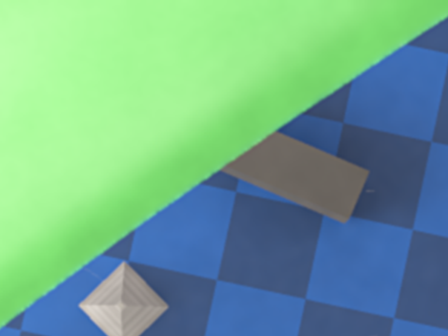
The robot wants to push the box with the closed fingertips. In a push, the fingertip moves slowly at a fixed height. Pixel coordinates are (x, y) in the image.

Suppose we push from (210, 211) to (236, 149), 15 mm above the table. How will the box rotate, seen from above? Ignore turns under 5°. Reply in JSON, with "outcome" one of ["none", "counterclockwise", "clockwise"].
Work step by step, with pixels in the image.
In the image, it goes mostly up.
The center of mass is at (291, 169).
The push's line passes left of the center of mass.
Pushing up, left of the center of mass, turns it clockwise.
Answer: {"outcome": "clockwise"}
